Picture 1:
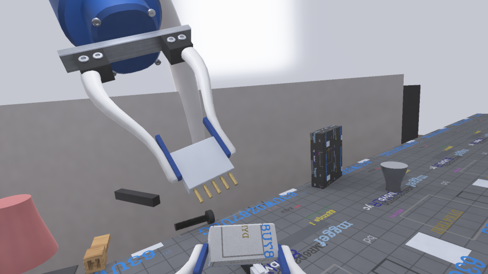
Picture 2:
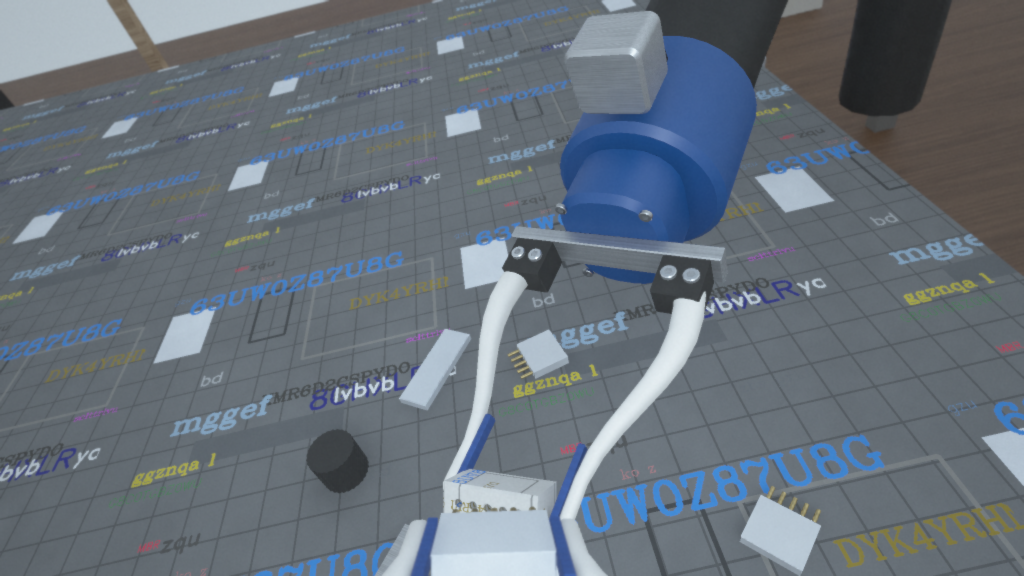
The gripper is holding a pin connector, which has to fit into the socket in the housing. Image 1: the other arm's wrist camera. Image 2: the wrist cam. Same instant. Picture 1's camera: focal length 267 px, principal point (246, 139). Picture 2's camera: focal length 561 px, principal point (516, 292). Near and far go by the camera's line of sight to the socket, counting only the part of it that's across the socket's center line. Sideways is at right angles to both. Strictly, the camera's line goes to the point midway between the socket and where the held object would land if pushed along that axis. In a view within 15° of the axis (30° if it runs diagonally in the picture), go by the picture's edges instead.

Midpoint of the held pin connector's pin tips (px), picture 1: (219, 193)
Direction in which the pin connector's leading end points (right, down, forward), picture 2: [-0.04, 0.01, 1.00]

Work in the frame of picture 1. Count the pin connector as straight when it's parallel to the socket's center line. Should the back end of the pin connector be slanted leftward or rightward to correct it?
It should be slanted rightward.

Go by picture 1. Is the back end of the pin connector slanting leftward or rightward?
It slants leftward.
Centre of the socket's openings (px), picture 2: (487, 508)
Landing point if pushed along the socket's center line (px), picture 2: (519, 493)

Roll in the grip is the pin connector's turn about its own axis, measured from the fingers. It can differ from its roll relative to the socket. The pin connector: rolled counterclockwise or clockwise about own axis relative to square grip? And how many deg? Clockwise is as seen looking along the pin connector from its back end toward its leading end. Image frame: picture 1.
Counterclockwise, 1°
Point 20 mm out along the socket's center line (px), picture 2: (451, 532)

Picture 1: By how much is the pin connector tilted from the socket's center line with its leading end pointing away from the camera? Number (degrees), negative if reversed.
3

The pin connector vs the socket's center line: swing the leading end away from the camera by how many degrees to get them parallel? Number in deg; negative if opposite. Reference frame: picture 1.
-3
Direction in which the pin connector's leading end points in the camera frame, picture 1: [0.54, 0.74, -0.41]
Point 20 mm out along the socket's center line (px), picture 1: (238, 190)
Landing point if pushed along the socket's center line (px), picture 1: (221, 224)
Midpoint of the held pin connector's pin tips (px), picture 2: (494, 511)
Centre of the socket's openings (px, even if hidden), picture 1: (241, 227)

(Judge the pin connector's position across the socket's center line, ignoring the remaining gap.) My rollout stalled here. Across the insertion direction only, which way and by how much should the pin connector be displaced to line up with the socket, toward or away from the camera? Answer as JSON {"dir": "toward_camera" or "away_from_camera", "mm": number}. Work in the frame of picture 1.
{"dir": "away_from_camera", "mm": 7.5}

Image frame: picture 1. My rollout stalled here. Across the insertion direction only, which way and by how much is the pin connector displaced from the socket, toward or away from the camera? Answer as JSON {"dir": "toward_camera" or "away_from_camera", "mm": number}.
{"dir": "toward_camera", "mm": 7.5}
